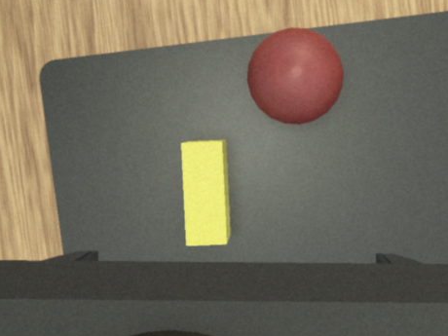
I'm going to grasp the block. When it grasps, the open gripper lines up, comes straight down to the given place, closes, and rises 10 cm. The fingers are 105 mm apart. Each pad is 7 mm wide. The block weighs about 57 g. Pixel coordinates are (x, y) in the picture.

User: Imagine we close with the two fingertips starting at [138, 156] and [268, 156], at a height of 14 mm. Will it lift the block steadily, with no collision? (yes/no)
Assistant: yes
